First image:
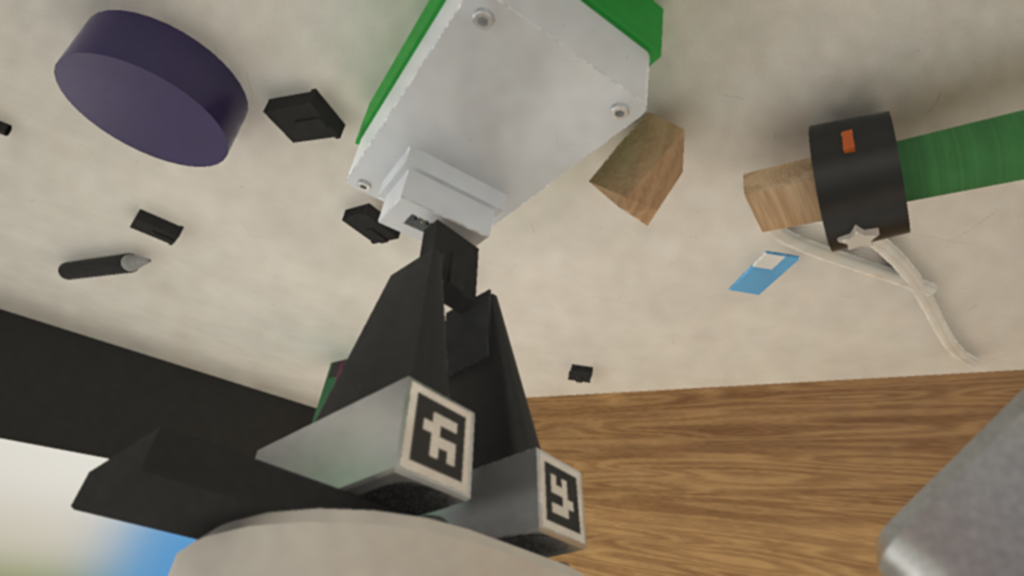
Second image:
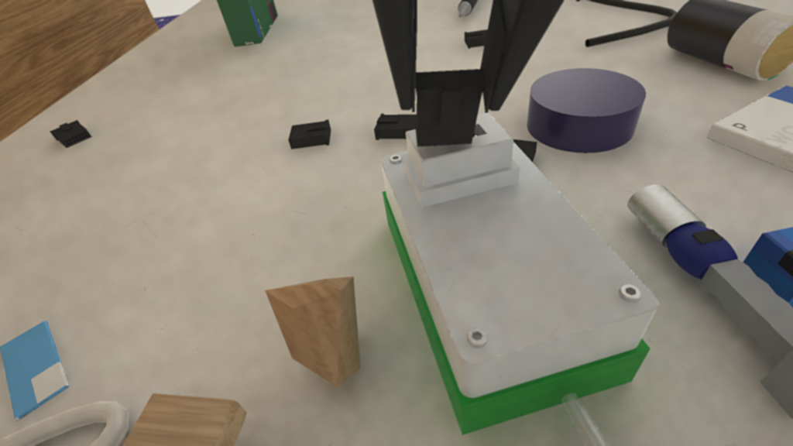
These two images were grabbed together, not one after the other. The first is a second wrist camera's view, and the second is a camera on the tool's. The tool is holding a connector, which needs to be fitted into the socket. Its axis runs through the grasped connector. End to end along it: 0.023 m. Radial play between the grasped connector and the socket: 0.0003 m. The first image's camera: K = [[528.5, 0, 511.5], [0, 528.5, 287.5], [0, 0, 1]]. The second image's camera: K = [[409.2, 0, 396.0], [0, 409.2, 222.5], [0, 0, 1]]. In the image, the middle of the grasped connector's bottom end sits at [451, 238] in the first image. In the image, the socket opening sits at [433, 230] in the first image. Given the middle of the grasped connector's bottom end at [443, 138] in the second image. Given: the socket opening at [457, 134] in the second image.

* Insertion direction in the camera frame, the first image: [0.15, -0.89, 0.43]
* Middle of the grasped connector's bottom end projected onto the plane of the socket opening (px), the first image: [453, 234]
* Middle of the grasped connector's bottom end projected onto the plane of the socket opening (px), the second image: [443, 142]
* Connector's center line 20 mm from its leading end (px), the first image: [446, 287]
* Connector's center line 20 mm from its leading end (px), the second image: [449, 87]
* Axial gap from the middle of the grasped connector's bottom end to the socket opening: 2 mm

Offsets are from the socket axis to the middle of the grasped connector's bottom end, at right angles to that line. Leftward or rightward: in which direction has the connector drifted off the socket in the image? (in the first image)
Rightward

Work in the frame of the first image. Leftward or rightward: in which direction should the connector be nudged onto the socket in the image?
Leftward
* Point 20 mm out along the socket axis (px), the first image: [418, 287]
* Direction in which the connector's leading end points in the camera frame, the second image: [0.02, 0.51, 0.86]
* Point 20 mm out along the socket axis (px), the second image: [456, 74]

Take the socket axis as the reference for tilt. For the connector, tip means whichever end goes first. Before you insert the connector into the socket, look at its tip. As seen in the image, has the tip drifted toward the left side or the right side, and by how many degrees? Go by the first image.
The left side, 5 degrees

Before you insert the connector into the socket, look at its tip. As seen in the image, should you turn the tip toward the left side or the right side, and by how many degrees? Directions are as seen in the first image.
The right side, 5 degrees

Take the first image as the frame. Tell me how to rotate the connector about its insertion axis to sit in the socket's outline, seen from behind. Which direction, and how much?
Counterclockwise, 12 degrees
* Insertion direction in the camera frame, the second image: [0.12, 0.73, 0.67]

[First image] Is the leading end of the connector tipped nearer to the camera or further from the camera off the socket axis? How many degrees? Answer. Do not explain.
Further, 17°

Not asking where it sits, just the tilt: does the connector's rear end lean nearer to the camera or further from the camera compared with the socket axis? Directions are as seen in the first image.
Nearer

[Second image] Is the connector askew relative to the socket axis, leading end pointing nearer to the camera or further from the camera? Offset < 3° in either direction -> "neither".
Further

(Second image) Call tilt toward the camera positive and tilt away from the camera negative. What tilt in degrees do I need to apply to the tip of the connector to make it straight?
+17°

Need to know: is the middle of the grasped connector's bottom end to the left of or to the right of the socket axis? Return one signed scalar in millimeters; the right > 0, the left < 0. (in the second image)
-5

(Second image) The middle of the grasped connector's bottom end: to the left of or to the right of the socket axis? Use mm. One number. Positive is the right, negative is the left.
-5
